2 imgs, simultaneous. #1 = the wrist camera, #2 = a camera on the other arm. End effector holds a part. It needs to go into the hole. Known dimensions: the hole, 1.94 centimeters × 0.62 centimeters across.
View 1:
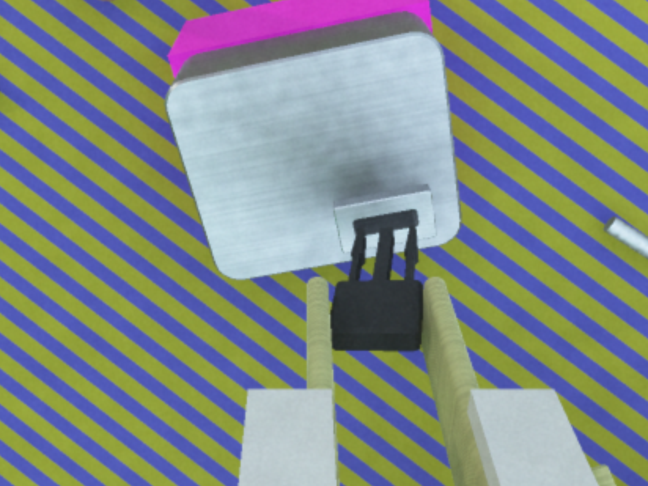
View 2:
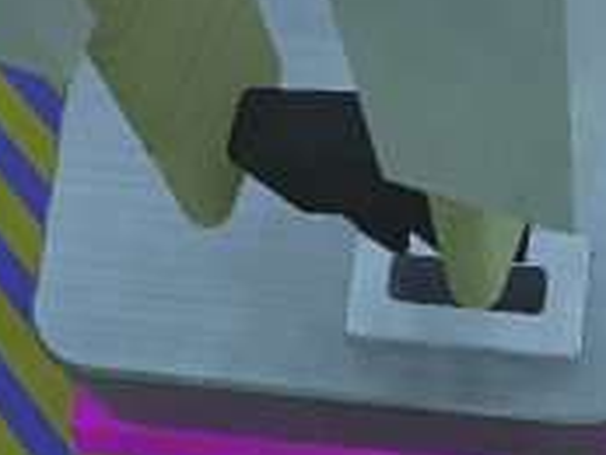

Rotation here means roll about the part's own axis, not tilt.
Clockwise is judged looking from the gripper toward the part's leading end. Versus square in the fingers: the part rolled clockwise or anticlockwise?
anticlockwise

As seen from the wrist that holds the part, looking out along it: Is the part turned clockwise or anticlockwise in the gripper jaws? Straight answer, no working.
anticlockwise

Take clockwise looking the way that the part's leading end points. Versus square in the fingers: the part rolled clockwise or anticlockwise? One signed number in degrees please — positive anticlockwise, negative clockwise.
+11
